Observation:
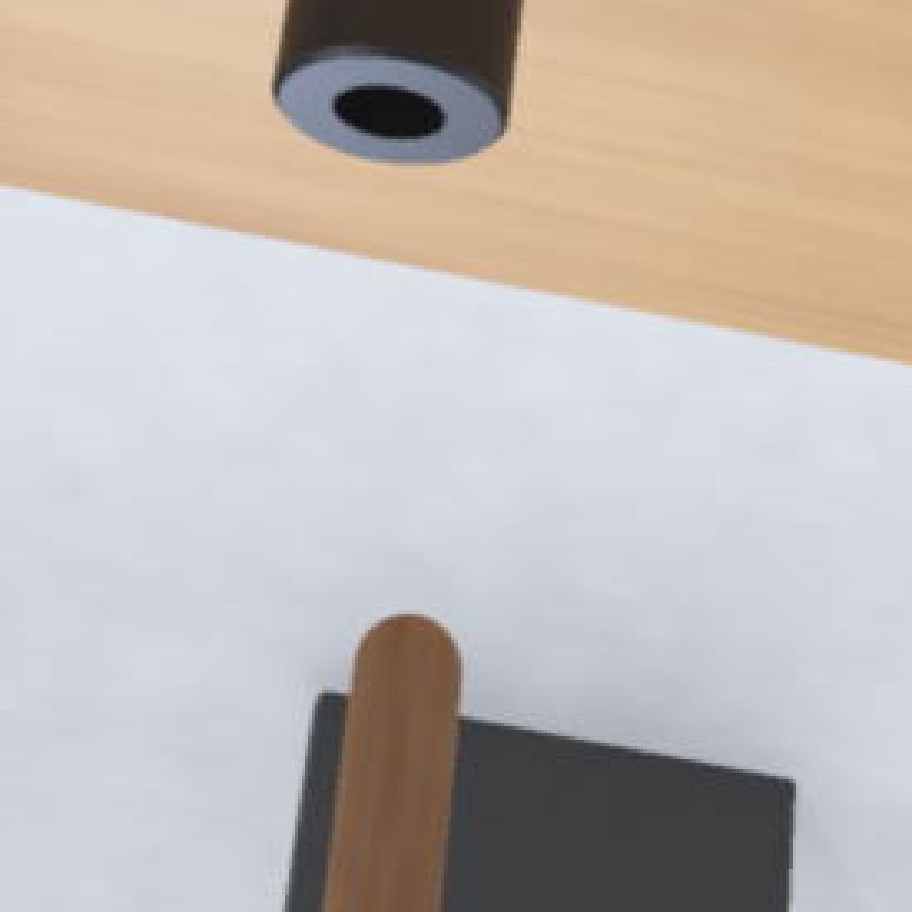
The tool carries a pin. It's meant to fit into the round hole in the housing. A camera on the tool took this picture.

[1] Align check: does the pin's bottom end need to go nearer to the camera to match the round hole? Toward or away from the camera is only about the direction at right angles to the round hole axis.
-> No
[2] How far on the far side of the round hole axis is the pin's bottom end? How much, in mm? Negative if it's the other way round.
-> -3.0
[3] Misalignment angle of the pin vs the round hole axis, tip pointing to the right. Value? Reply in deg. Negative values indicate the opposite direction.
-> -1
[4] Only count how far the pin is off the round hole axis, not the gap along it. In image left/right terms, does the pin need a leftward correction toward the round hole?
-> Yes
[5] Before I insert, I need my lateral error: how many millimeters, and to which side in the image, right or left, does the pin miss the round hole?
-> 4.1 mm, right
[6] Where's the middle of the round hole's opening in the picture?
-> [389, 112]
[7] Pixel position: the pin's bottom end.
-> [413, 619]
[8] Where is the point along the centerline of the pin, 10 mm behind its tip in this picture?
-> [387, 858]
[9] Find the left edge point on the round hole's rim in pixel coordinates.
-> [332, 104]
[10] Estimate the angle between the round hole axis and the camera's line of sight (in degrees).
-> 63°
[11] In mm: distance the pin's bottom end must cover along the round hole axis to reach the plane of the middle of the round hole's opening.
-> 24.8 mm
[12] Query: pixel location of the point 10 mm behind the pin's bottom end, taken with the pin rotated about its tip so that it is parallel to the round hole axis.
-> [381, 866]
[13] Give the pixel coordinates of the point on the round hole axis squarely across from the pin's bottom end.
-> [313, 626]
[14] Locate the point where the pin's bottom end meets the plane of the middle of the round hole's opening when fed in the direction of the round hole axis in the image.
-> [480, 96]
